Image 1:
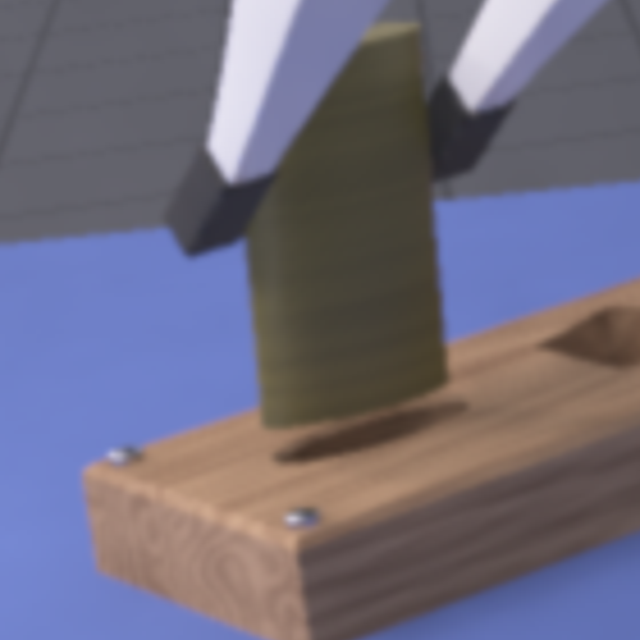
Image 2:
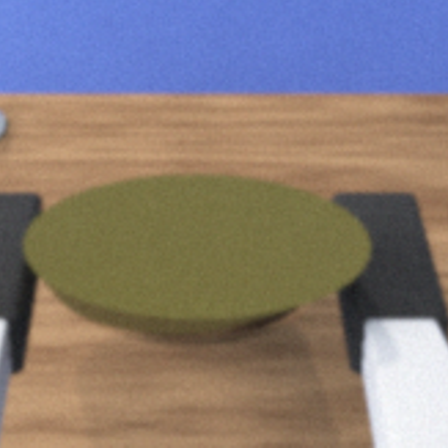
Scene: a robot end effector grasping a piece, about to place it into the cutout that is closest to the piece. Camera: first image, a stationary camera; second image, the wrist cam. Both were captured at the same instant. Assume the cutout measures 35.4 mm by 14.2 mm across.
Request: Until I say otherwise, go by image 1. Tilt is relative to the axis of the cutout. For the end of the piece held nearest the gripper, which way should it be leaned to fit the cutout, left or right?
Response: left
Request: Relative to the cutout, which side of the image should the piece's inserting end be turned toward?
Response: Right
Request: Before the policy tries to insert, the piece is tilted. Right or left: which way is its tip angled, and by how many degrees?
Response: Left, 3 degrees
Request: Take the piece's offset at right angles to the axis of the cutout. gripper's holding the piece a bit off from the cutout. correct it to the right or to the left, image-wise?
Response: to the right
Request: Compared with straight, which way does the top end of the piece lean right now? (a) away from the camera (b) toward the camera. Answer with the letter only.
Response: a
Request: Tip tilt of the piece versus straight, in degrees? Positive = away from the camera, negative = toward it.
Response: -2°
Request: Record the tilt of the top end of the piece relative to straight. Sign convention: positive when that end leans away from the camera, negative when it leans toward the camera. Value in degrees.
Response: 2°
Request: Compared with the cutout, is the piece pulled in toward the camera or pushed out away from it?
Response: Pulled in
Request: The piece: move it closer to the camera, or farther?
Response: Farther
